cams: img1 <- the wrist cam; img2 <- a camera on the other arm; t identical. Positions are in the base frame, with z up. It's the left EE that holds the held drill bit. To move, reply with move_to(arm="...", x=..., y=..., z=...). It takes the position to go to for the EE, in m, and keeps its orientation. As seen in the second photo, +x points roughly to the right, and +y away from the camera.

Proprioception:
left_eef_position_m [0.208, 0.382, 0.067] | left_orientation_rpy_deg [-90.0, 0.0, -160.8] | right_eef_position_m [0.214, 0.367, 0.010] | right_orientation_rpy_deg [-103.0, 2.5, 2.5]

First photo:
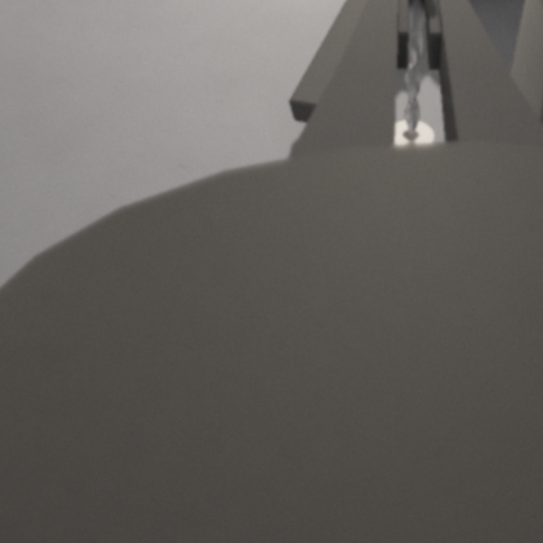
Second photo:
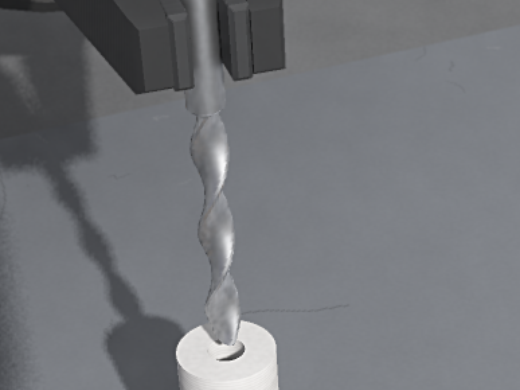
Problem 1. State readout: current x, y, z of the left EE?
[0.208, 0.382, 0.067]
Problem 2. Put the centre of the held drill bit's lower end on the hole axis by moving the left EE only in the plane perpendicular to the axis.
move_to(arm="left", x=0.208, y=0.382, z=0.067)
